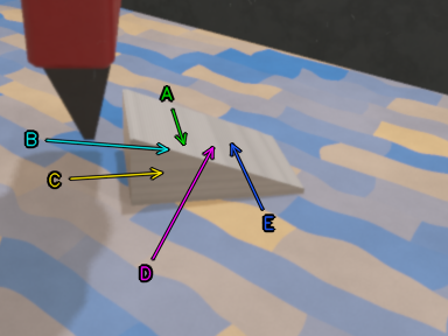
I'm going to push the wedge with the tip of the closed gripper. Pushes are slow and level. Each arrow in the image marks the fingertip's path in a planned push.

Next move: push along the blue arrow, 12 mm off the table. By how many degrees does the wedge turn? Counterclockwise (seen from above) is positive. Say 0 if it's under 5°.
36
